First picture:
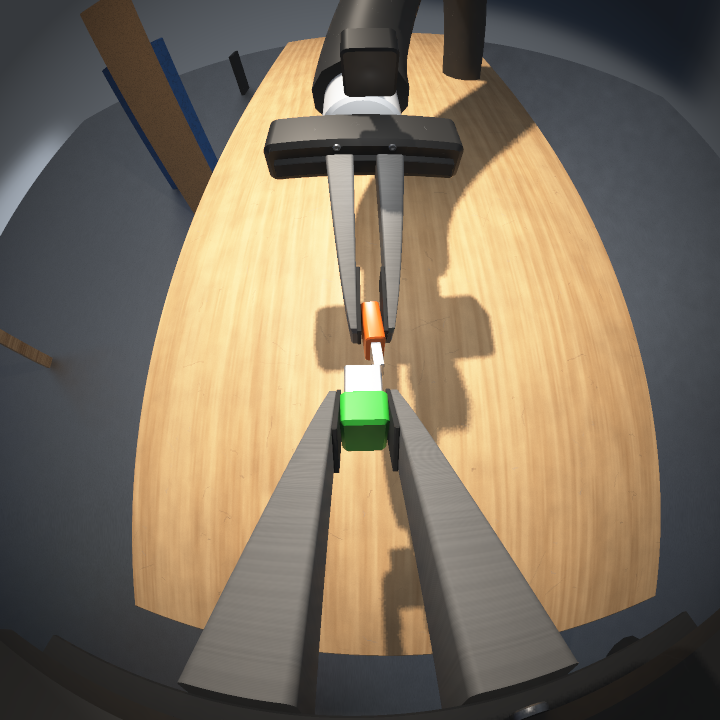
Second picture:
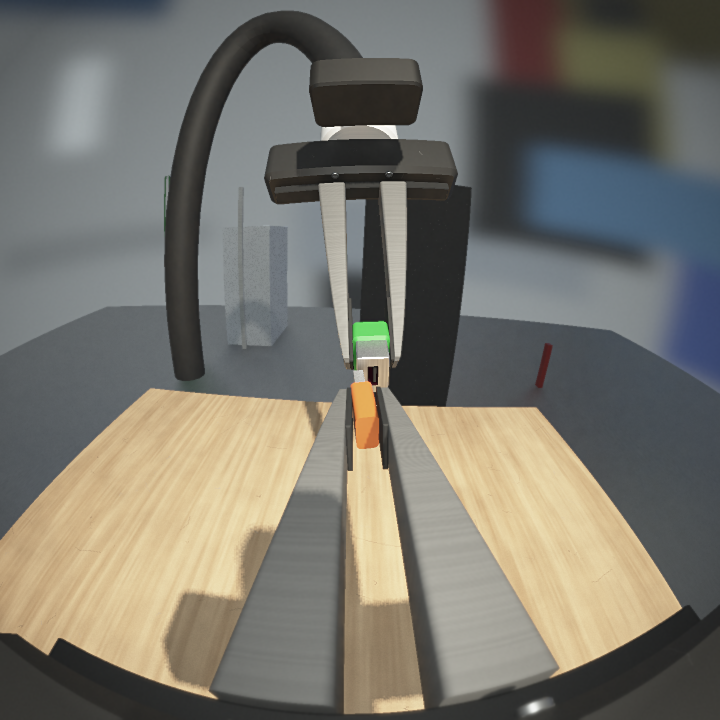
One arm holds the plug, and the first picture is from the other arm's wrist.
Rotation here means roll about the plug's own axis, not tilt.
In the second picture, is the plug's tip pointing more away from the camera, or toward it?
away
